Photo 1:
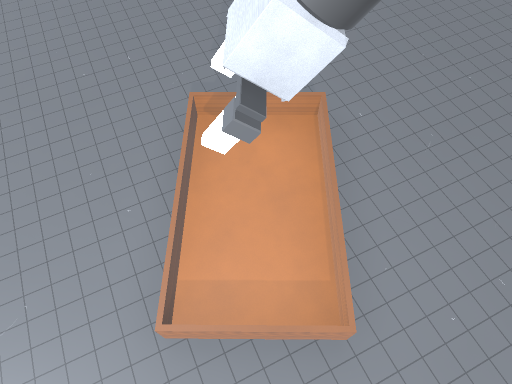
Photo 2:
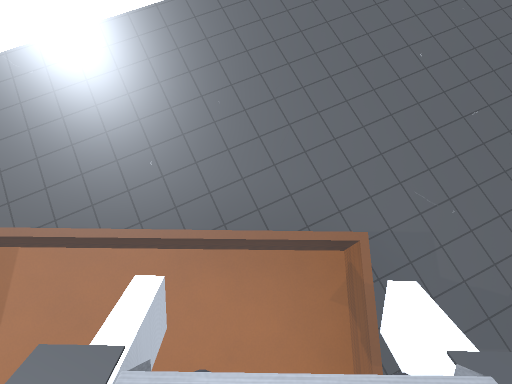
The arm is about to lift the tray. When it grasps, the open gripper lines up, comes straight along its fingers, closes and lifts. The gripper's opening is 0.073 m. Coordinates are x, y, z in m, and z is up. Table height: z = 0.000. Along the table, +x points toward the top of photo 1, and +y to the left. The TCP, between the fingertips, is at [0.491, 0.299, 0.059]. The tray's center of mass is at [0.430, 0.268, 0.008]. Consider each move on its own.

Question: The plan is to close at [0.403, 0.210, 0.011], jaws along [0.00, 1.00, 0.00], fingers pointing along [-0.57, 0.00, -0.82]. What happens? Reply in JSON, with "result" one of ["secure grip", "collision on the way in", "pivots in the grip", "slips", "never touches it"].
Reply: {"result": "secure grip"}

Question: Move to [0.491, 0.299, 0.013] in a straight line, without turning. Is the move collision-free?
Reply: No.

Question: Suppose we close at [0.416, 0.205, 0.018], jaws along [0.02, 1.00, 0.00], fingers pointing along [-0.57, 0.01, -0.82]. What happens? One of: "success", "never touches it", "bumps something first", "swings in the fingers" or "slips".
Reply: success

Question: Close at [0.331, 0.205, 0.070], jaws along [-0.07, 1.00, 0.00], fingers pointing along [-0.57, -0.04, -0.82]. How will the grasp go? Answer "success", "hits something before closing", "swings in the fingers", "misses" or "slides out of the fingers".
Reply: misses

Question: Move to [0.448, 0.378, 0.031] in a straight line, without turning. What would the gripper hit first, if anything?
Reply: Nothing

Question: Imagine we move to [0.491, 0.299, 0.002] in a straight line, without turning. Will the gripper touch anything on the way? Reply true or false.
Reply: true

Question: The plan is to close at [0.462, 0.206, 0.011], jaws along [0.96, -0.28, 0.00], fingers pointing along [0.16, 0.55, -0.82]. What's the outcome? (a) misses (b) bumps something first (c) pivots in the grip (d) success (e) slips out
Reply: b

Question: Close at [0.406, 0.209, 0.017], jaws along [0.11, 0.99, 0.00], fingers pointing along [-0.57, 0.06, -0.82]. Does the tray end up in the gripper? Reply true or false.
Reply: true

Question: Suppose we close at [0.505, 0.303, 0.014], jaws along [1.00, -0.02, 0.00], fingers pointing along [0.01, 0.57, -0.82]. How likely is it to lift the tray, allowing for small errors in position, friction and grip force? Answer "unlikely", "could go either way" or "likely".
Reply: likely
